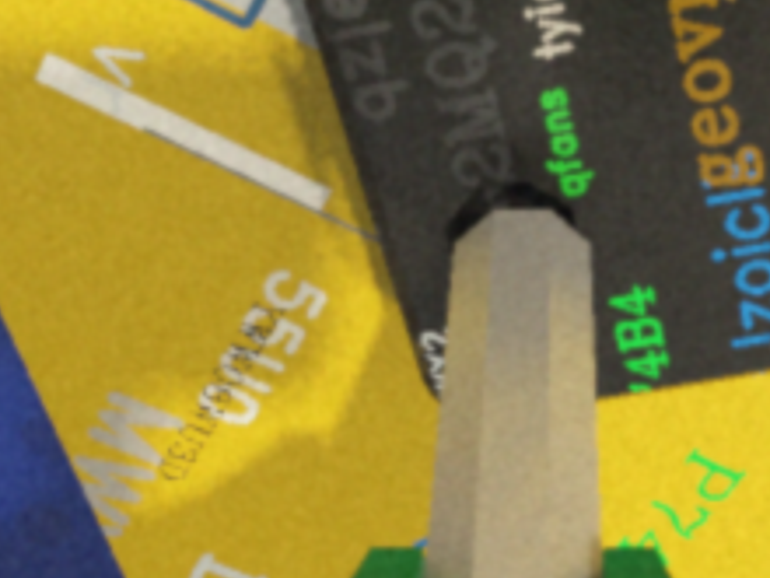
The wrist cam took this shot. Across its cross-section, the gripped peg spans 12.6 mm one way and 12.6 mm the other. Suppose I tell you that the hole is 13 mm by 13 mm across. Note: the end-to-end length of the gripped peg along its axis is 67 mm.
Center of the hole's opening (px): (513, 241)
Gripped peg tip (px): (522, 267)
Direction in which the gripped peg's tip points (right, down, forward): [0.00, -0.53, 0.85]
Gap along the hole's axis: 7.6 mm
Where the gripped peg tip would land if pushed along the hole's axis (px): (523, 226)
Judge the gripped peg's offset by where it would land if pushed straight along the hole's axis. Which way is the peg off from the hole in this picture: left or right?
right
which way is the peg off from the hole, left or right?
right
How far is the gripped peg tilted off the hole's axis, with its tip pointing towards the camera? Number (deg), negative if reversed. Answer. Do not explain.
0
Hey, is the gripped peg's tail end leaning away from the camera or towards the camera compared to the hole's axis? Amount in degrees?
0°
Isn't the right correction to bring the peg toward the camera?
No
